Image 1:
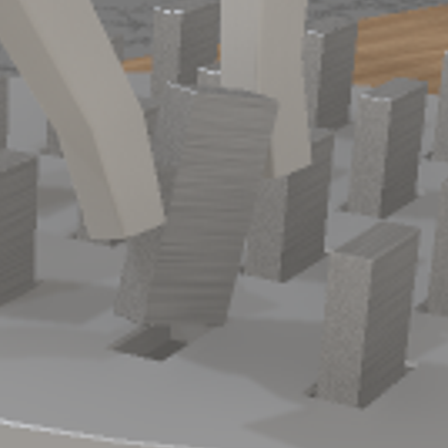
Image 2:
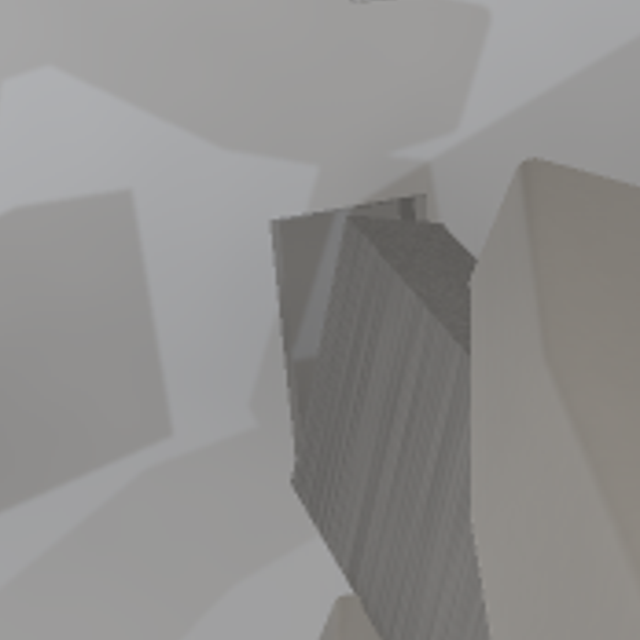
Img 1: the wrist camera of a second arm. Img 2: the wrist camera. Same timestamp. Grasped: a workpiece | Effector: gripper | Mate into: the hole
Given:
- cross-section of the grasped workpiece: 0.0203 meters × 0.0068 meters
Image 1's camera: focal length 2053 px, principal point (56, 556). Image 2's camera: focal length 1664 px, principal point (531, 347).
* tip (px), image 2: (363, 354)
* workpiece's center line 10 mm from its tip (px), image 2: (413, 421)
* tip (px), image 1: (169, 319)
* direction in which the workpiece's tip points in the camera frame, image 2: [-0.40, -0.42, 0.81]
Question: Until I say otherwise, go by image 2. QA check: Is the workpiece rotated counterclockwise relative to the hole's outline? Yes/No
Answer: No
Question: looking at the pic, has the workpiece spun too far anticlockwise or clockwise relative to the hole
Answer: clockwise
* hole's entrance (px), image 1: (166, 334)
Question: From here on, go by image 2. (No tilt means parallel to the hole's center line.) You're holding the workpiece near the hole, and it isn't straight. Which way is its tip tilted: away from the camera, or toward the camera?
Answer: away
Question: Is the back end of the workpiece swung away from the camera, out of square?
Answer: No
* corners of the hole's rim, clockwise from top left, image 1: (109, 348), (172, 310), (220, 320), (159, 359)
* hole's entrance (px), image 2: (359, 348)
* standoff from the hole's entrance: 2.2 mm
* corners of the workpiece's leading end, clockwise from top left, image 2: (345, 213), (440, 222), (380, 482), (289, 482)
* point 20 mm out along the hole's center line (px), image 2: (434, 540)
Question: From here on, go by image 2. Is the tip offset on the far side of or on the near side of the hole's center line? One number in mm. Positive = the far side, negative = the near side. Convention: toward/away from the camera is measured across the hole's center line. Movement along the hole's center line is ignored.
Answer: -1.2
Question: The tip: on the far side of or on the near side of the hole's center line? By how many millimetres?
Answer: near side, 1.2 mm
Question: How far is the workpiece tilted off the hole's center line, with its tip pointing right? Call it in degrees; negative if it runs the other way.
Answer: -8
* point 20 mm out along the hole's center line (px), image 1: (173, 216)
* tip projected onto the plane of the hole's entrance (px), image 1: (168, 332)
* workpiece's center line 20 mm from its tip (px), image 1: (197, 200)
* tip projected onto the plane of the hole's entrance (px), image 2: (356, 335)
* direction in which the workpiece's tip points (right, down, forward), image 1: [-0.21, 0.92, 0.34]
